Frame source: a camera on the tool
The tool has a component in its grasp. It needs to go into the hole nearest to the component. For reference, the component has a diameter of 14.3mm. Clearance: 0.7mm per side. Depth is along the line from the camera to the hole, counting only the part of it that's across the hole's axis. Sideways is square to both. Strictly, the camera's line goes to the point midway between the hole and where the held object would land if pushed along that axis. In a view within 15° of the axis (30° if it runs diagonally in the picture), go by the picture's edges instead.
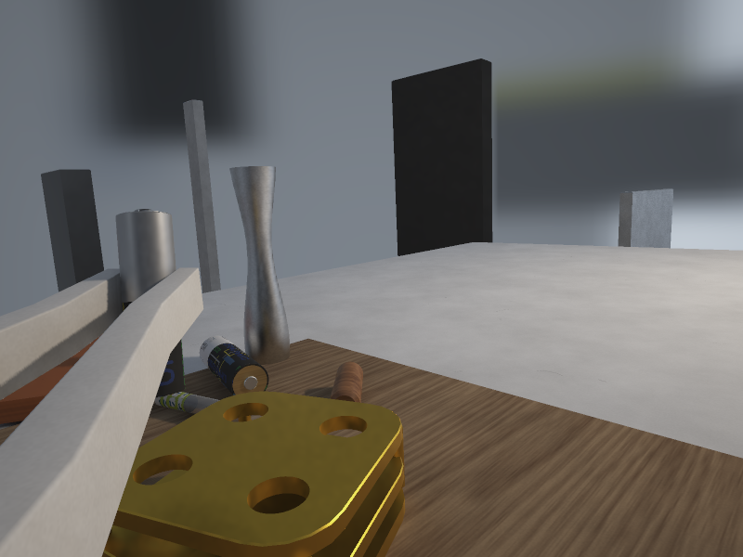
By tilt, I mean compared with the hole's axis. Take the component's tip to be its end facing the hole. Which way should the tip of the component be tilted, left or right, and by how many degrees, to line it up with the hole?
Right, 2 degrees

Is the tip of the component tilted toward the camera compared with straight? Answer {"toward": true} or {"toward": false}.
{"toward": true}

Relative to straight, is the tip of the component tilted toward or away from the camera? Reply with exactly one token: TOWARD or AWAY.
TOWARD
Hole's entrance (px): (163, 468)
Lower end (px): (158, 393)
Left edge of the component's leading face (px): (129, 397)
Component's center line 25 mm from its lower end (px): (151, 303)
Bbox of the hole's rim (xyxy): [132, 454, 192, 484]
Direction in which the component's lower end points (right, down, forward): [0.08, 1.00, -0.02]
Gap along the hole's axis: 22.7 mm
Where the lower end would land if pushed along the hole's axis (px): (167, 468)
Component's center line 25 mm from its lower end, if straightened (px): (147, 305)
